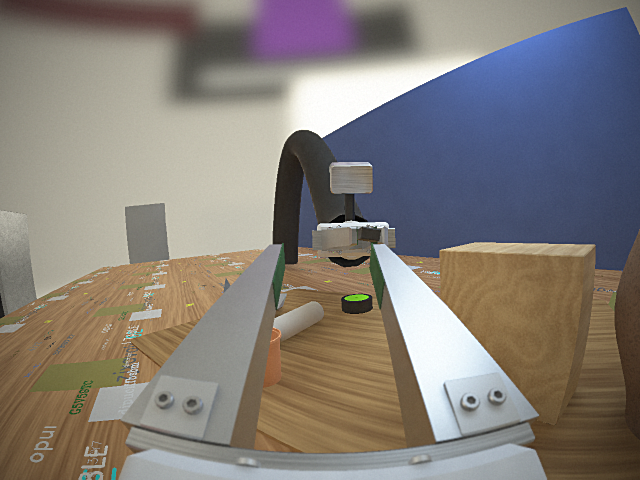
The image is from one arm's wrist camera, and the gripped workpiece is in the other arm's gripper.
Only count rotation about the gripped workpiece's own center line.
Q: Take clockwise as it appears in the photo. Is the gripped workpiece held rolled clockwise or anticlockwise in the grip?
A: Clockwise
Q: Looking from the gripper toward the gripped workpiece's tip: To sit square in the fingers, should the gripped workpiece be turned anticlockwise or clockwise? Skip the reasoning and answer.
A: Clockwise
